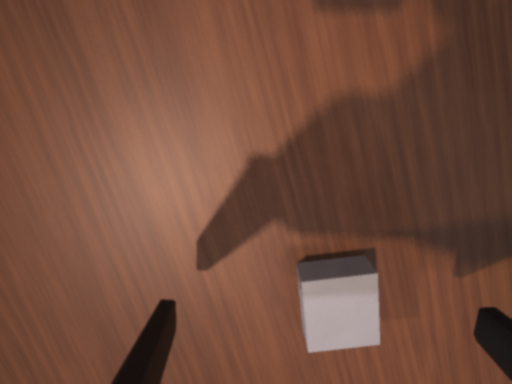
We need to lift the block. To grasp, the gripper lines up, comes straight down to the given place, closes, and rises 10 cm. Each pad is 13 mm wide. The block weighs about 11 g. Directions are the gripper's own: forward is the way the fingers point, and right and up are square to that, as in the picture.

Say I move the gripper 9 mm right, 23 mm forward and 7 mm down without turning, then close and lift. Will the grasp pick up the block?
Yes.
